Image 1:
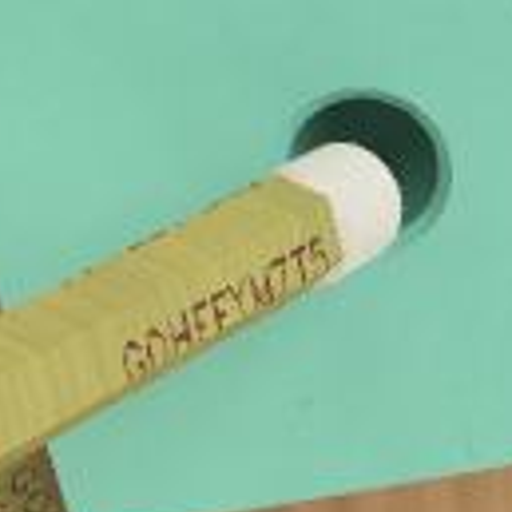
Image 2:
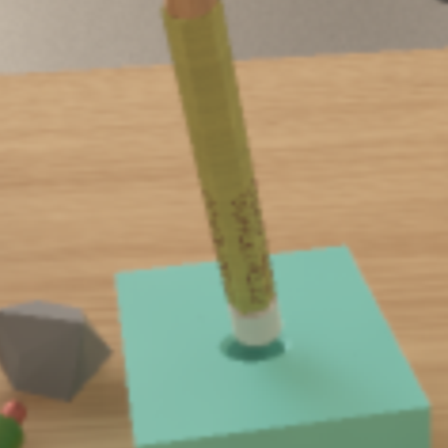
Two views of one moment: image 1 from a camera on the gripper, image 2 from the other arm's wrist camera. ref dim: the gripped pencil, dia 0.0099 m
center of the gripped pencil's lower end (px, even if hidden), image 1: [351, 199]
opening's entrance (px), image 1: [359, 174]
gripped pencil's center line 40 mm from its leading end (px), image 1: [70, 354]
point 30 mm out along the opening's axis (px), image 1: [304, 310]
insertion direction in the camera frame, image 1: [0.35, -0.44, 0.83]
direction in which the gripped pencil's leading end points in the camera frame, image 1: [0.67, -0.35, 0.65]
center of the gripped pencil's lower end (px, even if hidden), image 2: [258, 330]
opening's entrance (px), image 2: [254, 344]
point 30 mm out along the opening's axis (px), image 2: [244, 206]
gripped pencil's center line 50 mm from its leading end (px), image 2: [218, 139]
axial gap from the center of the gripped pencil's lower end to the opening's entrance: 0.0033 m
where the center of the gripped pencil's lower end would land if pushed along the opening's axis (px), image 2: [259, 345]
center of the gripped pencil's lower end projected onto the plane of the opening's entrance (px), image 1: [357, 185]
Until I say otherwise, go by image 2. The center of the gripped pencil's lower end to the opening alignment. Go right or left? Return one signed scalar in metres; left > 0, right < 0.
0.0009
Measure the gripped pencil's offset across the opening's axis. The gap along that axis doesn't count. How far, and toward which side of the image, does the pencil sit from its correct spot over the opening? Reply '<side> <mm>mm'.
right 0.9mm
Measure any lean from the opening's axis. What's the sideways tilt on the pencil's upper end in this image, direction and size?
Left, 5°
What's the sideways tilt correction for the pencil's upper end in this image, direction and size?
Right, 5°
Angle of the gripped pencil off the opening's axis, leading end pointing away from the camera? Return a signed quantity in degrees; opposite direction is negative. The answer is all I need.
21
